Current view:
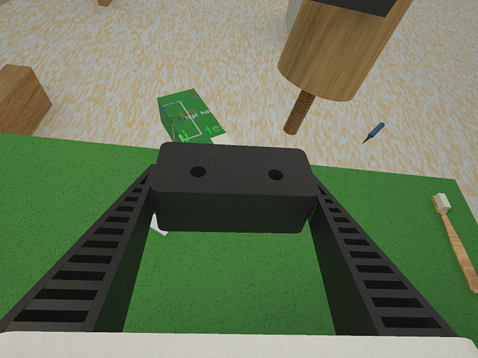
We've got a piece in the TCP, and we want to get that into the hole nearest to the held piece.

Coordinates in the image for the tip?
(289, 131)
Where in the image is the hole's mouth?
(275, 174)
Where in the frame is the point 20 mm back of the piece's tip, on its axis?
(312, 86)
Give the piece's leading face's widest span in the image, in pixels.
14
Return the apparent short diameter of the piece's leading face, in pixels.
7
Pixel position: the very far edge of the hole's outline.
(277, 169)
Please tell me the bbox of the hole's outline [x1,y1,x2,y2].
[268, 169, 283, 180]
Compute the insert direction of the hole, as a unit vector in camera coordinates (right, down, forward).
[-0.11, 0.71, 0.69]
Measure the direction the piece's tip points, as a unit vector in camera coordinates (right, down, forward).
[-0.28, 0.68, 0.68]
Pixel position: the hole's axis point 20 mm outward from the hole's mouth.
(286, 136)
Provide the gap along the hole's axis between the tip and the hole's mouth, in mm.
18.3
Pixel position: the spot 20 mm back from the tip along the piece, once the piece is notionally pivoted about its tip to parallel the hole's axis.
(302, 83)
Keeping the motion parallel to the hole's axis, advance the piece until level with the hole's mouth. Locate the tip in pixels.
(280, 164)
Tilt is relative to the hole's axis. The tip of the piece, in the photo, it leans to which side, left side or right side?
left
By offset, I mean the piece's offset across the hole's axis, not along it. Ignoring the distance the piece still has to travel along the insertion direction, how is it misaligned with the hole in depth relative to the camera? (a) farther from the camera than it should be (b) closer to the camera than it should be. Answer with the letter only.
a
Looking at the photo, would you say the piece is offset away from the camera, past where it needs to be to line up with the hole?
Yes
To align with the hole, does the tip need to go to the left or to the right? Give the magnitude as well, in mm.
0.6 mm left
